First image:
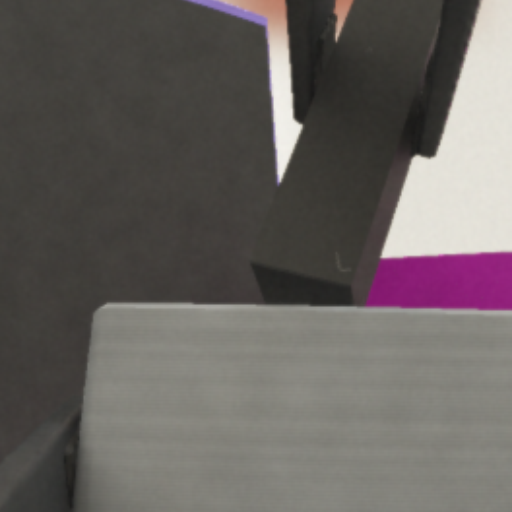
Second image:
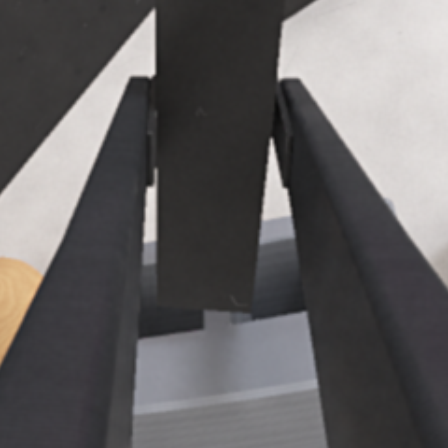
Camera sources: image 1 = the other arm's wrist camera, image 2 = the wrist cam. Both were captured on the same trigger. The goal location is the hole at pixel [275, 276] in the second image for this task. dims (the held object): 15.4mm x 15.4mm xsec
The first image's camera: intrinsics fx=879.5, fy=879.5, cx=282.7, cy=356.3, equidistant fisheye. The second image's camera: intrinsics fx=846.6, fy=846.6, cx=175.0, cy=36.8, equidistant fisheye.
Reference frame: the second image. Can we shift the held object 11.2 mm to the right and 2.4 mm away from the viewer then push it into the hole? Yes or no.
No. Swing the held object's tail end 16 degrees to the left and 4 degrees away from the viewer, pivoting on its tip. Twist it 5 degrees anticlockwise, as seen from its tail end. Then make that move, and slide it straight in.

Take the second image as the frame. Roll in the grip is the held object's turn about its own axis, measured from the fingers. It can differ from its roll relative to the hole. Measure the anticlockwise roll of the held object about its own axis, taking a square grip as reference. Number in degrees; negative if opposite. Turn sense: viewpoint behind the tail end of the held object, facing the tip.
-5
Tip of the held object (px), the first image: x=304, y=297
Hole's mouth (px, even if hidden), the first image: x=372, y=367
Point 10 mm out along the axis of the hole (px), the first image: x=372, y=306
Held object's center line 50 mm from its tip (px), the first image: x=393, y=48
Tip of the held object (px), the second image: x=207, y=275
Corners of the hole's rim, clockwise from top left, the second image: x=226, y=248, x=318, y=231, x=329, y=305, x=229, y=323
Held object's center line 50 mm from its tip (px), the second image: x=220, y=30
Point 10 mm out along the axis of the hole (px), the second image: x=264, y=240
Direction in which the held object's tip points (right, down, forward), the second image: [-0.01, 0.82, 0.57]
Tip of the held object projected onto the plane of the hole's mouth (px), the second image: x=219, y=306
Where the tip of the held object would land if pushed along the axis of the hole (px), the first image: x=302, y=355

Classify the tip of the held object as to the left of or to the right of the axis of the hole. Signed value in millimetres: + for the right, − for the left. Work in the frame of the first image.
-10.4

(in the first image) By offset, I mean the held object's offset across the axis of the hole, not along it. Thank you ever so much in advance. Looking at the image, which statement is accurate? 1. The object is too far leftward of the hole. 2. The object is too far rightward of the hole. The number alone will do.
1
